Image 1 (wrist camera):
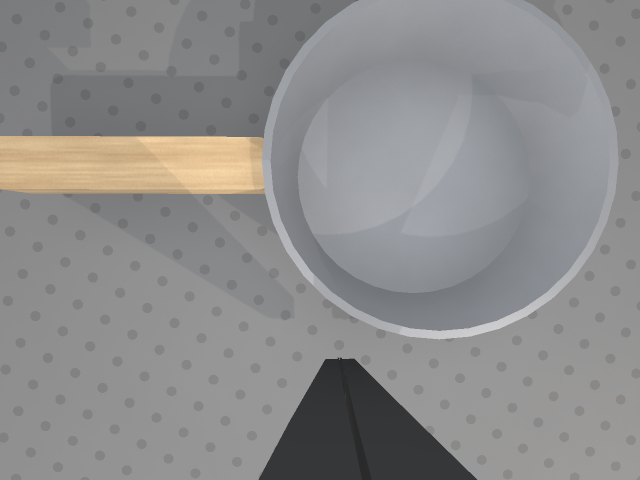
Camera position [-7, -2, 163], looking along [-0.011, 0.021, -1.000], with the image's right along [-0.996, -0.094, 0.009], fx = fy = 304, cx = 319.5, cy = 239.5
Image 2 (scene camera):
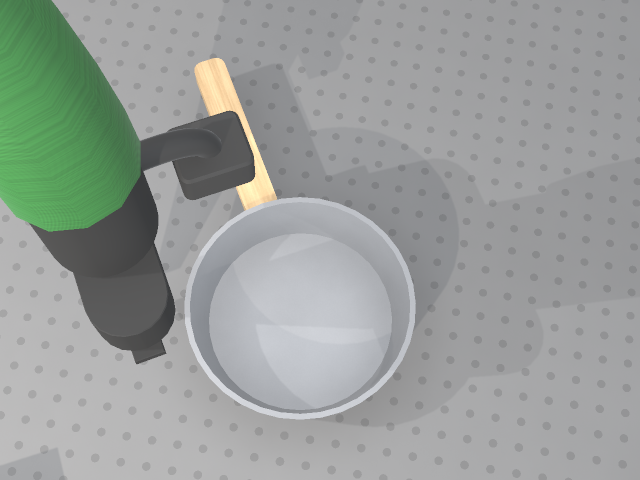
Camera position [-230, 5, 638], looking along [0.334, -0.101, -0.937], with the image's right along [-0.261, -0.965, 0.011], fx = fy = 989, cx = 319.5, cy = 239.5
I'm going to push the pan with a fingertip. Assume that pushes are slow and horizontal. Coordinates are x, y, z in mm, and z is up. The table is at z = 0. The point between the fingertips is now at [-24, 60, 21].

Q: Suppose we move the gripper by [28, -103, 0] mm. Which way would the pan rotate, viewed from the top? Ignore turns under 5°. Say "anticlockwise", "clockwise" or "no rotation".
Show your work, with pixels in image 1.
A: The push goes from [339, 368] to [301, 143].
In image 1, it goes mostly up.
The center of mass is at [401, 173]. Projected to the push's height, it's at [406, 170].
The push's line passes left of the center of mass.
Pushing up, left of the center of mass, turns it clockwise.
Answer: clockwise
